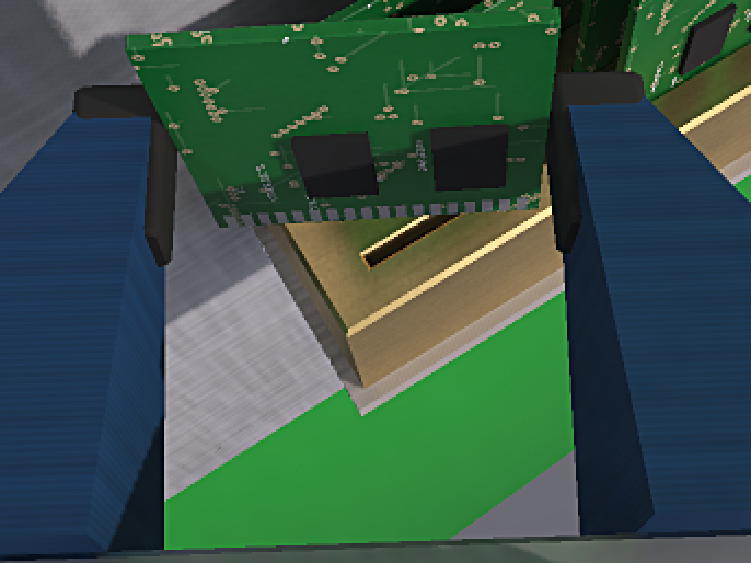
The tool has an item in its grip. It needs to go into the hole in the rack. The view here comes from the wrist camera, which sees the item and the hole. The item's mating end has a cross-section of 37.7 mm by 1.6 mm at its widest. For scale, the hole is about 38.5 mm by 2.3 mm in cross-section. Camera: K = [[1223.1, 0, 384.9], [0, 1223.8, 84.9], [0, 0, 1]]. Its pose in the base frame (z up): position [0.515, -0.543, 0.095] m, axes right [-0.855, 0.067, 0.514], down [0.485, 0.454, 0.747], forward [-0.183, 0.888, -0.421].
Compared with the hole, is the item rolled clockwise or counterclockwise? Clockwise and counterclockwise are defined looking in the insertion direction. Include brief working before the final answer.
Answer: Across its leading end, its midline runs from [220, 221] to [537, 203]
Matched to the hole, that would run from [238, 294] to [510, 134]
So it's rolled about 29° clockwise
So: clockwise
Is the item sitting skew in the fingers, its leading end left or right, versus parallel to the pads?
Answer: right
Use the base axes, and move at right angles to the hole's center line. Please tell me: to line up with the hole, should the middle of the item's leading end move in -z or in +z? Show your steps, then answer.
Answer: Move right ≈ 12.9 mm, along [-0.89, 0.00, 0.46]
Move away from the camera ≈ 17.9 mm, along [-0.46, 0.00, -0.89]
z: 12.9 × 0.46 + 17.9 × -0.89 = -10.0 mm
So: -z
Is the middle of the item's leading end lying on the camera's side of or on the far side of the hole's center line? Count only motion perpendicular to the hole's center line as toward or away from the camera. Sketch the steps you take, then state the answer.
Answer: Leading end at [377, 212], hole at [472, 197]
Gap along the axis ≈ 42.9 mm
Pushed straight in, it lands at [398, 316]
Its miss has a component of 111.9 px towards the camera
Scale that way ≈ 6.25 px/mm
Offset = 111.9 / 6.25 = 17.9 mm
So: camera's side
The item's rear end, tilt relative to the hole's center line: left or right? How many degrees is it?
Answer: 0°
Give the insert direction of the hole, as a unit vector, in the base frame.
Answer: [0.00, 1.00, 0.00]
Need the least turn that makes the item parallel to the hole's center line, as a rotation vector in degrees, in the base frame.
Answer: [0, 0, 0]
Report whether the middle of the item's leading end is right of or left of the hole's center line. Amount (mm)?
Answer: left, 12.9 mm
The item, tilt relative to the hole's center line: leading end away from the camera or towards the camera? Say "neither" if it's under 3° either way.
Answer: neither
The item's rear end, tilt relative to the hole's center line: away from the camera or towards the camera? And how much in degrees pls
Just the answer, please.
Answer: 0°
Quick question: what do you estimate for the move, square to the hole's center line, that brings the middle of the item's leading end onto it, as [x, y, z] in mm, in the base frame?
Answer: [-19.6, 0.0, -10.1]
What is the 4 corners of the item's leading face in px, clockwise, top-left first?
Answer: [220, 215], [536, 197], [537, 209], [220, 228]
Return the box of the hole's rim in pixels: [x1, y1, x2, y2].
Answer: [362, 131, 578, 267]
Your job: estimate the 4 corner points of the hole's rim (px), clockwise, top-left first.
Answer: [362, 254], [570, 131], [578, 142], [370, 267]
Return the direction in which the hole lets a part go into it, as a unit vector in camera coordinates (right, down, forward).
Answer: [0.07, 0.45, 0.89]
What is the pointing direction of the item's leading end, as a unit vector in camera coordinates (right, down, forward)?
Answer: [0.07, 0.45, 0.89]
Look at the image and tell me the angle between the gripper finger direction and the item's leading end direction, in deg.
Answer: 88°
